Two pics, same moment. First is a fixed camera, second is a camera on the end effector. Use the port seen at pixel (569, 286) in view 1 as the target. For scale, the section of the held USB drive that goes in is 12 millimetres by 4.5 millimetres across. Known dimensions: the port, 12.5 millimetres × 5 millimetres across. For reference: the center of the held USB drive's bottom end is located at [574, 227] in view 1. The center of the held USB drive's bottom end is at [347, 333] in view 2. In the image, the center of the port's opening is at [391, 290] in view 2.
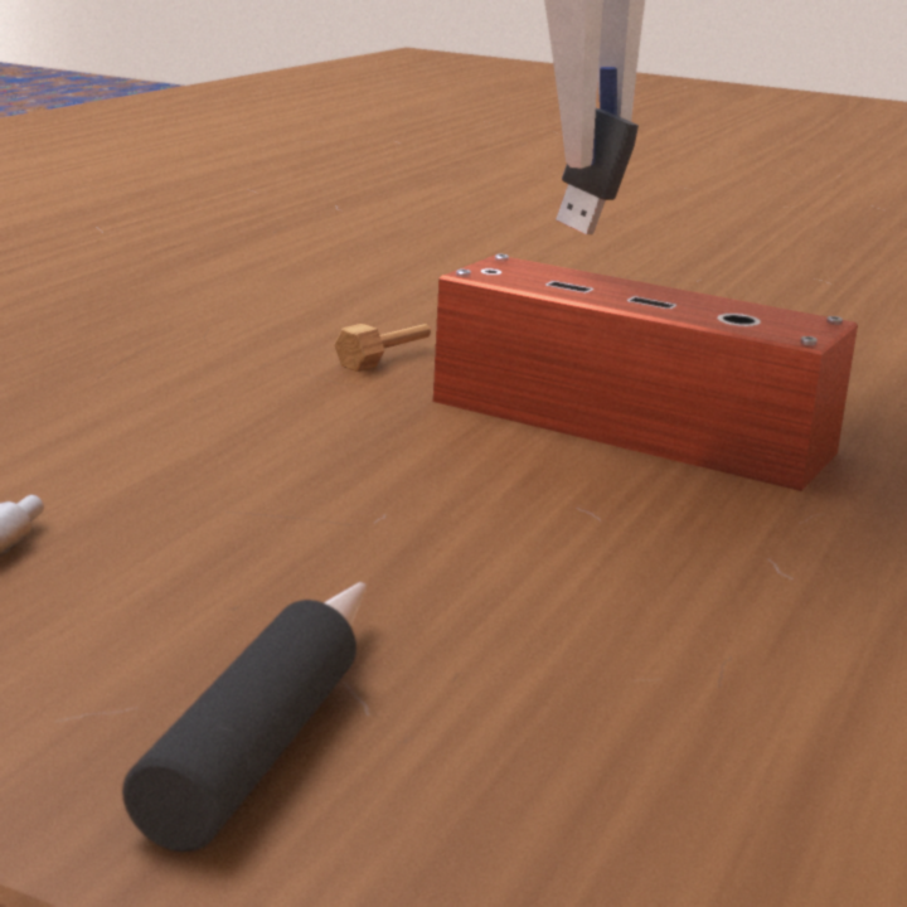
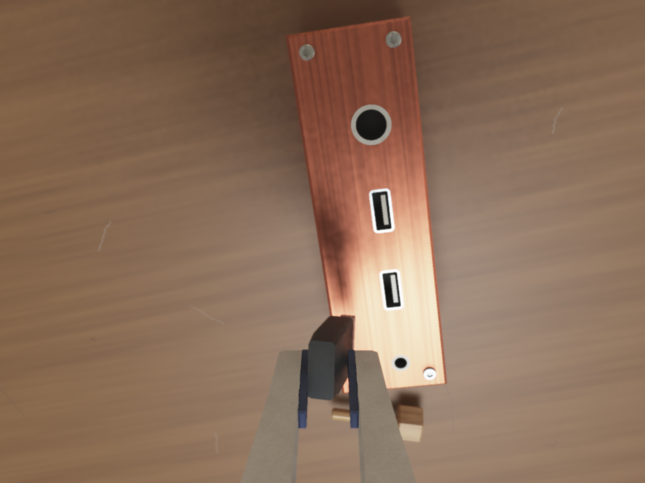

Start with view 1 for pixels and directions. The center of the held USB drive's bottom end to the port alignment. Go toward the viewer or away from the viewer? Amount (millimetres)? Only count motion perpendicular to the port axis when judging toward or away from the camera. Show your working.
View 1: leading end at [574, 227], port at [569, 286]
View 2: leading end at [347, 333], port at [391, 290]
Let g be the gap along the axis, d the offset away from view 1's camera, and s the offset to the right in view 1
s ≈ 0.1 mm
In view 1 it looks 18.2 mm out along the axis: 0.97 g + 0.26 d = 18.2
In view 2 it looks -14.5 mm across the axis (right is positive): -0.9 d - 0.44 s = -14.5
Solving: g = 14.5 mm, d = 16.1 mm
Answer: 16.1 mm toward
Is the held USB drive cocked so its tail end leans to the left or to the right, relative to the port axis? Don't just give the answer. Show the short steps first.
Leading end at [574, 227]
30 mm back along its center line: [607, 133]
If it were straight, that would be at [582, 129]
The difference has a component of 25.6 px to the right
At about 3.34 px/mm, that's 25.6 / 3.34 = 7.7 mm
Its tail end leans asin(7.7 / 30) = 15° that way, so its leading end points to the left
Answer: Right
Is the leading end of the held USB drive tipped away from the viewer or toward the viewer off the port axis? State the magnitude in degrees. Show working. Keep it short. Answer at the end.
If it were straight, the held USB drive would be seen about 77° from end-on
It's seen about 79° from end-on
Its tail end leans 79 - 77 = 2° away from the viewer, so its leading end points toward the viewer
Answer: 2 degrees toward
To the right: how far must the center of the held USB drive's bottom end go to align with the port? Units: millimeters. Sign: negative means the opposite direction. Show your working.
Leading end at [574, 227], port at [569, 286]
Gap along the axis ≈ 14.5 mm
Pushed straight in, it lands at [570, 273]
Its miss has a component of 0.2 px to the right
Scale that way ≈ 3.27 px/mm
Offset = 0.2 / 3.27 = 0.1 mm
Answer: -0.1
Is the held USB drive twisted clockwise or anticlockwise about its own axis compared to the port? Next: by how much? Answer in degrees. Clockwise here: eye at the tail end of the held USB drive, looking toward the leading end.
8 degrees clockwise
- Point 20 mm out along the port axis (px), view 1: [574, 221]
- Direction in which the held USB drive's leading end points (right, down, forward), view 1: [-0.31, 0.89, 0.35]
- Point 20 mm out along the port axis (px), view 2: [393, 317]
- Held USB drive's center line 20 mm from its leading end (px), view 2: [333, 352]
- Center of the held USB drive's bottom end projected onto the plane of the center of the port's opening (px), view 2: [349, 313]
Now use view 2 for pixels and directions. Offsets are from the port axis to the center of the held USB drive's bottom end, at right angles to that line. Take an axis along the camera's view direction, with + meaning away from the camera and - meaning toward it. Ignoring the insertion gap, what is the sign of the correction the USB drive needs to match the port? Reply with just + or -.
-
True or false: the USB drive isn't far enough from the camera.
False
